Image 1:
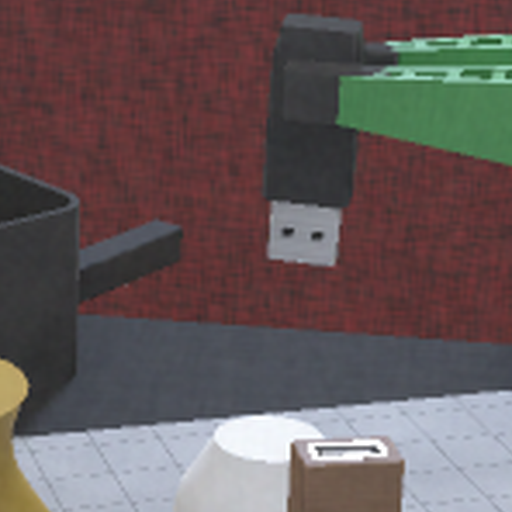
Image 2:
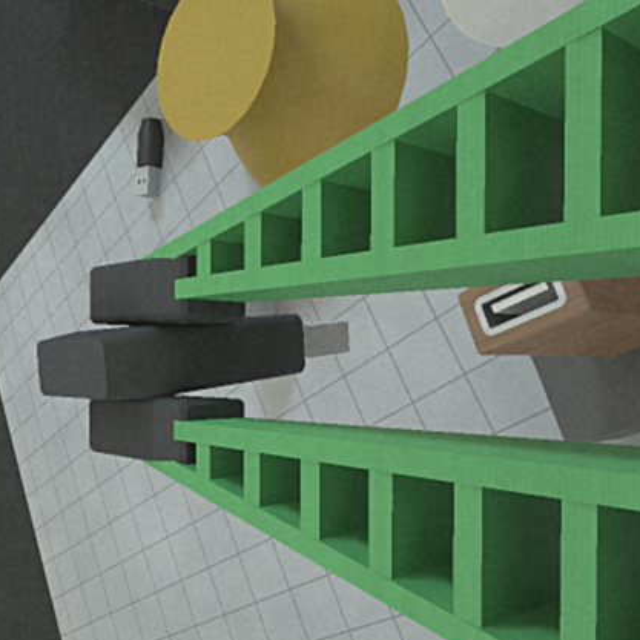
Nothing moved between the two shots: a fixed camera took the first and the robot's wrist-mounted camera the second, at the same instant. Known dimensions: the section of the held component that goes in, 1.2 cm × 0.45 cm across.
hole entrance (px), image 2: (518, 302)
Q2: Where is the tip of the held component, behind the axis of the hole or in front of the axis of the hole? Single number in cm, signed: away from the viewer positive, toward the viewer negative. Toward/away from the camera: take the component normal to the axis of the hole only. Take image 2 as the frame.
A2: +0.9
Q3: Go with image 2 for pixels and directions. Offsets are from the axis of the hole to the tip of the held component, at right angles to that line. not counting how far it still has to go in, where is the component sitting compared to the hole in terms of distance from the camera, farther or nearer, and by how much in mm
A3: farther, 9 mm
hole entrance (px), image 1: (347, 450)
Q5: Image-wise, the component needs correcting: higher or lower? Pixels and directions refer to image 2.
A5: Higher
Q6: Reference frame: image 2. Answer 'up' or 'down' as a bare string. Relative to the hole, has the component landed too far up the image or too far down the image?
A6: down
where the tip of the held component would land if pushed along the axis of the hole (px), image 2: (462, 341)
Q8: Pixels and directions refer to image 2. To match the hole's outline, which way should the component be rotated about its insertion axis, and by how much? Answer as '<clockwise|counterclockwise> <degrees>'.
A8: counterclockwise 21.4
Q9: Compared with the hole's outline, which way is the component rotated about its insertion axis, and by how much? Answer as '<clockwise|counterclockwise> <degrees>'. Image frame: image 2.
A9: clockwise 21.4
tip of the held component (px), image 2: (315, 337)
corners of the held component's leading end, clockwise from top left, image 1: (271, 248), (336, 256), (333, 267), (267, 258)
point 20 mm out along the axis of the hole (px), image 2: (452, 296)
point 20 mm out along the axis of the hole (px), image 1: (354, 352)
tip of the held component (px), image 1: (302, 257)
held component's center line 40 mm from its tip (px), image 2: (99, 364)
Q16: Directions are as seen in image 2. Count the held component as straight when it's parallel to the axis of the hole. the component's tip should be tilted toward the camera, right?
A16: yes
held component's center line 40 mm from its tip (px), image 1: (320, 46)
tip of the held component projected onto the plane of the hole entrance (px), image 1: (290, 458)
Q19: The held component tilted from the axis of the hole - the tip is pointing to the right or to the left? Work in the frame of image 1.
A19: left
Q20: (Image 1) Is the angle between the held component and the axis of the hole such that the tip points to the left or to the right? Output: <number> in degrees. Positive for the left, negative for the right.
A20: +1.6
